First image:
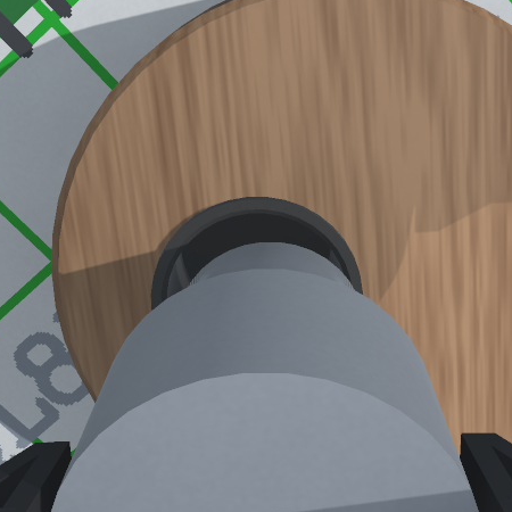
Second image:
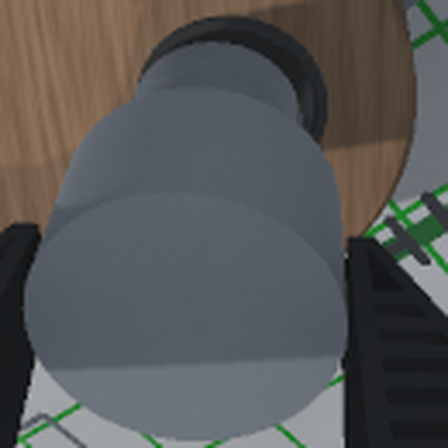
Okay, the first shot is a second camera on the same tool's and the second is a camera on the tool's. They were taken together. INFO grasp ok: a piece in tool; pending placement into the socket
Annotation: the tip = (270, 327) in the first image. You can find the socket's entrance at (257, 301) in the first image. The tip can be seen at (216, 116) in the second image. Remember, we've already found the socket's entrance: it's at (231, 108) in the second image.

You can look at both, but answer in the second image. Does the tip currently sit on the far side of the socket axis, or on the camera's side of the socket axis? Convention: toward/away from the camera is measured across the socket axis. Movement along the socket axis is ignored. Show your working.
The second image: tip at (216, 116), socket at (231, 108)
The first image: tip at (270, 327), socket at (257, 301)
Let g be the gap along the axis, d the offset away from the second image's camera, and s the offset to the right in the second image
s ≈ -2.1 mm
In the second image it looks 1.7 mm out along the axis: 0.48 g + 0.88 d + 0.01 s = 1.7
In the first image it looks 3.9 mm out along the axis: 0.37 g - 0.91 d - 0.16 s = 3.9
Solving: g = 6.2 mm, d = -1.4 mm
So: camera's side
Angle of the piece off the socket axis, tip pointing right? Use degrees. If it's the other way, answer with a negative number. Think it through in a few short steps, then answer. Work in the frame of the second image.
Tip at (216, 116)
50 mm back along its center line: (185, 315)
If it were straight, that would be at (172, 315)
The difference has a component of 13.1 px right
At about 8.35 px/mm, that's 13.1 / 8.35 = 1.6 mm
Its tail end leans asin(1.6 / 50) = 2° that way, so its tip points left
So: -2
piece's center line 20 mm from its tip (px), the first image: (269, 392)
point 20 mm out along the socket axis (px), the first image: (258, 358)
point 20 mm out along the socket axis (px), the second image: (218, 170)
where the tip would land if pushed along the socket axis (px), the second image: (220, 98)
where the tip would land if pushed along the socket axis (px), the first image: (269, 311)
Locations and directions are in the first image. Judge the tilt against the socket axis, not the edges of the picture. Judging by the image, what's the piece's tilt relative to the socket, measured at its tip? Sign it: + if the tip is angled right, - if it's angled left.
2°
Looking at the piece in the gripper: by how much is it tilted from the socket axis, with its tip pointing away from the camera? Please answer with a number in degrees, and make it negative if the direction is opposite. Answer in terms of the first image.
0
